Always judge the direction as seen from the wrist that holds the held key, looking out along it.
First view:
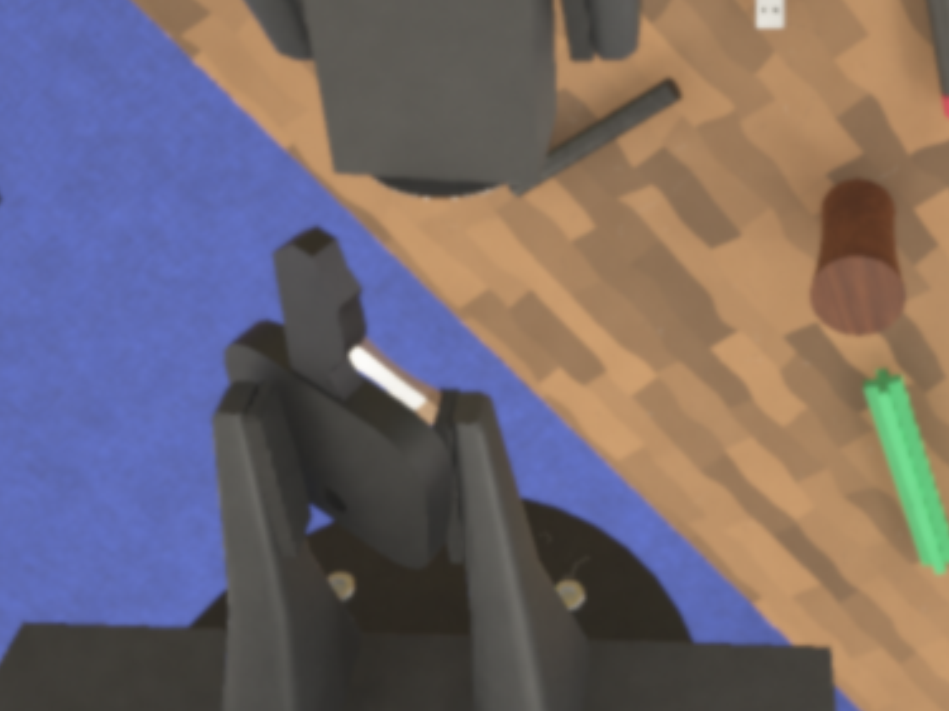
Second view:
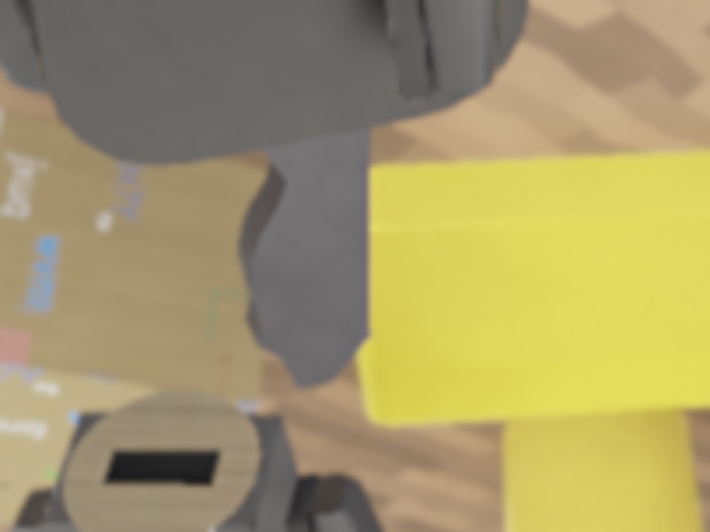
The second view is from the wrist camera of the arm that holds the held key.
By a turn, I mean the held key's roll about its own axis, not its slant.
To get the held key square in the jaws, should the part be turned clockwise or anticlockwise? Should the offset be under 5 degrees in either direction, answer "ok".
clockwise

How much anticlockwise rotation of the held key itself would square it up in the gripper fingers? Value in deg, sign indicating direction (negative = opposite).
-28.6
